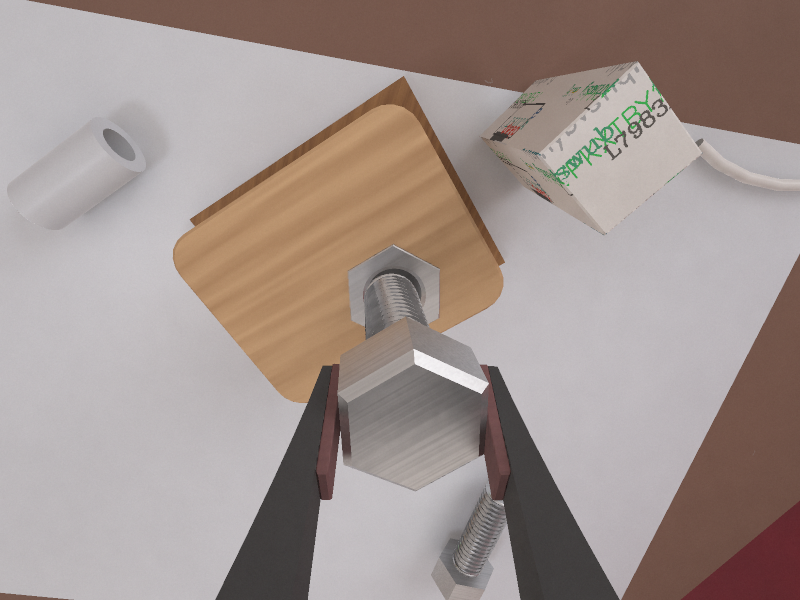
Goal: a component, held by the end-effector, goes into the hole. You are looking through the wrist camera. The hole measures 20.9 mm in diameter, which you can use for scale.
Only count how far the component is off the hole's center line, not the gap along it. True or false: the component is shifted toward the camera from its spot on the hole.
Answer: True
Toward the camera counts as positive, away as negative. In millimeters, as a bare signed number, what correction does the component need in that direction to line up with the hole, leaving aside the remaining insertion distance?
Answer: -2.4
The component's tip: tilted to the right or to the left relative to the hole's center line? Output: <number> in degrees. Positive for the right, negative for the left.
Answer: -4.1
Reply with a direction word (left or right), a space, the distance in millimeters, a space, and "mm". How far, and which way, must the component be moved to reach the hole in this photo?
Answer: right 1.3 mm
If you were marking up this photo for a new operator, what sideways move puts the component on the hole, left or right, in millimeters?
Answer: Right, 1.3 mm
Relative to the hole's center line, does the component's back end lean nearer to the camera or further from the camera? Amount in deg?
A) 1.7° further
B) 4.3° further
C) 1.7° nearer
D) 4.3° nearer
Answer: C
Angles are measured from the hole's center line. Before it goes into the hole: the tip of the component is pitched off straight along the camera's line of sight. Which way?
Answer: Away from the lens
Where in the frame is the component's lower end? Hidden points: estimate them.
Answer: [390, 298]
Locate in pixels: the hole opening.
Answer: [394, 295]
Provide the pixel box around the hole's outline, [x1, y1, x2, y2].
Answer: [367, 270, 421, 320]
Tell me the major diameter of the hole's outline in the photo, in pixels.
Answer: 54
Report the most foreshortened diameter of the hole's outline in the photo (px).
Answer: 50
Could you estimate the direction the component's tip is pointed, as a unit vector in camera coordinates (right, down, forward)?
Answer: [-0.08, -0.36, 0.93]
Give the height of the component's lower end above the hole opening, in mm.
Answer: 8.4
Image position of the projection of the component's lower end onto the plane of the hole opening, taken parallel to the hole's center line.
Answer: [391, 289]
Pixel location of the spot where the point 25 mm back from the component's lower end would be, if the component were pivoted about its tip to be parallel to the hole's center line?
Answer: [390, 328]
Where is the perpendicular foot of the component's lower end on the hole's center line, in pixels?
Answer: [394, 304]
